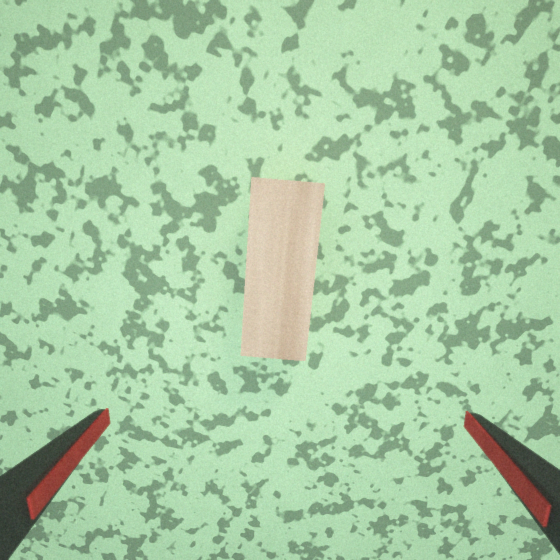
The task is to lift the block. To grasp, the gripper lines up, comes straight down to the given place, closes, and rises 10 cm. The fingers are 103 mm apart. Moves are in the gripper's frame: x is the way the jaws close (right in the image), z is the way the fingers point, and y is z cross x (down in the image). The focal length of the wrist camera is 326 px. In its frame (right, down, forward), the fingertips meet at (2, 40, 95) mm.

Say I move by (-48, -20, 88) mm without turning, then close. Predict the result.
A finger hits the block on the way in.
